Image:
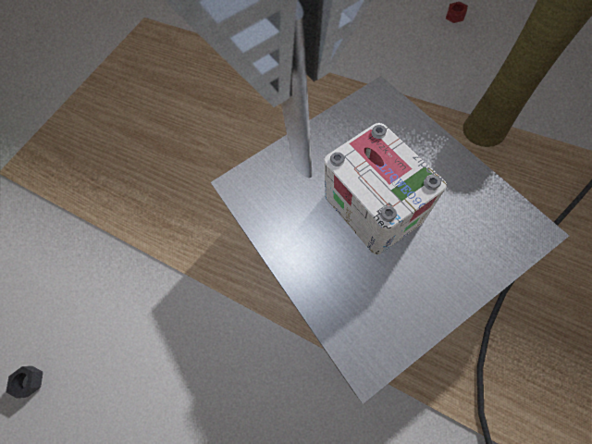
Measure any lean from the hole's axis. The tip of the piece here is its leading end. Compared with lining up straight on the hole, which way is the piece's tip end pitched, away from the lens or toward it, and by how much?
Away from the lens, 9°

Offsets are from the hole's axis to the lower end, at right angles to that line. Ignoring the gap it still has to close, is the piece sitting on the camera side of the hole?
Yes

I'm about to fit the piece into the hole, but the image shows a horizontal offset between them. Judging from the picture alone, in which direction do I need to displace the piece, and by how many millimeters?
Right, 31.0 mm.

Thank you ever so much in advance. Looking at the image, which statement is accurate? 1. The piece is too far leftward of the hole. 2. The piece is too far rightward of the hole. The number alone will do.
1

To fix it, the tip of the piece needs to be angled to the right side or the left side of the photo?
It needs to be angled to the right side.
